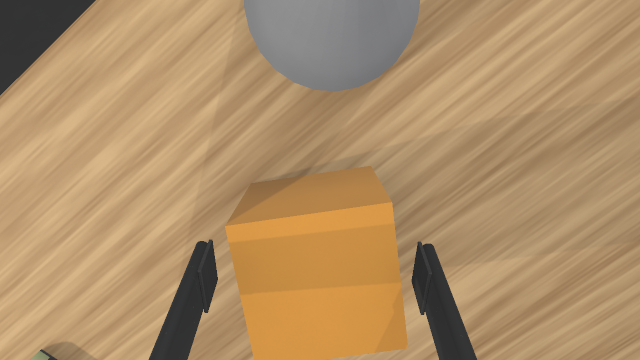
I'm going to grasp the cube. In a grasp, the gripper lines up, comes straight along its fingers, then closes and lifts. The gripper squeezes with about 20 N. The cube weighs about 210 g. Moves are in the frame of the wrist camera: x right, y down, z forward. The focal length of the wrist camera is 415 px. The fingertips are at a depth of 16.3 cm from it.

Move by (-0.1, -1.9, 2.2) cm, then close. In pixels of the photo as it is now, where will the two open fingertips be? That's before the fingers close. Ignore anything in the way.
(225, 208) and (400, 210)

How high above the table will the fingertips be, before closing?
2.9 cm

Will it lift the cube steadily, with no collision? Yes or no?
Yes

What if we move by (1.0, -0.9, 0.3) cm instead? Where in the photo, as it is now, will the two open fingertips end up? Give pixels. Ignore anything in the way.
(242, 235) and (437, 238)

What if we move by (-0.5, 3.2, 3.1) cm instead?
(221, 314) and (388, 316)

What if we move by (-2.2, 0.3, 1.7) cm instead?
(174, 259) and (354, 261)

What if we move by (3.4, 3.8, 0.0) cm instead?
(301, 356) and (499, 357)
